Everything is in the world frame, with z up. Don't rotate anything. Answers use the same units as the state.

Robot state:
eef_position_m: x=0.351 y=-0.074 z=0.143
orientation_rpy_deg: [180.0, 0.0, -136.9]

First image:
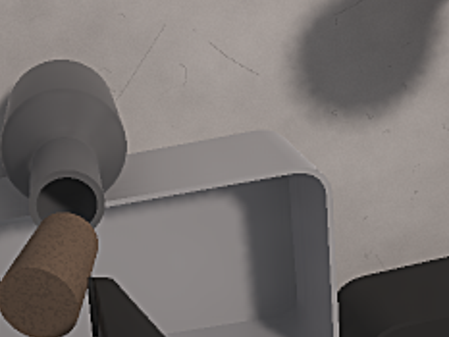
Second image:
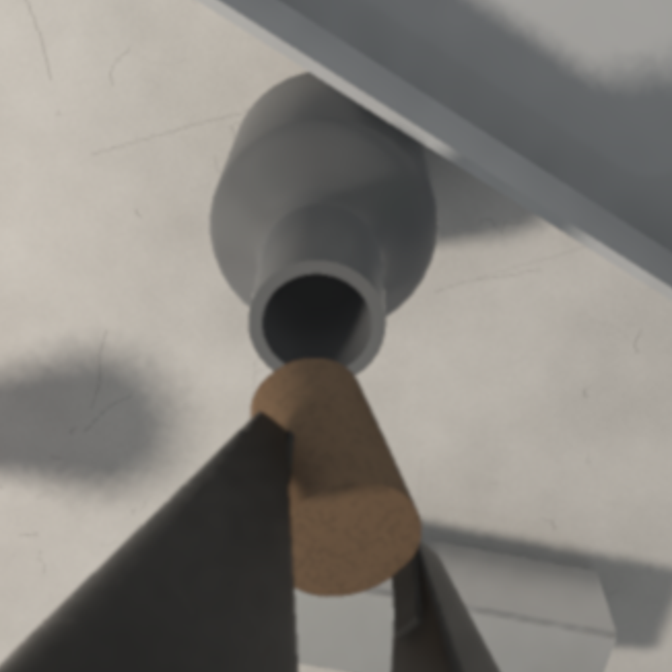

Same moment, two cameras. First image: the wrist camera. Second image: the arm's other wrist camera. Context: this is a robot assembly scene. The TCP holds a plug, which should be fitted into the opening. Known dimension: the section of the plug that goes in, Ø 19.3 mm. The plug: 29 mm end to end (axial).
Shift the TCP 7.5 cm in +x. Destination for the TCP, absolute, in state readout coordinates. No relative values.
x=0.426 y=-0.074 z=0.143

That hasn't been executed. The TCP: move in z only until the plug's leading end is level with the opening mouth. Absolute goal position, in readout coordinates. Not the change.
x=0.351 y=-0.074 z=0.117
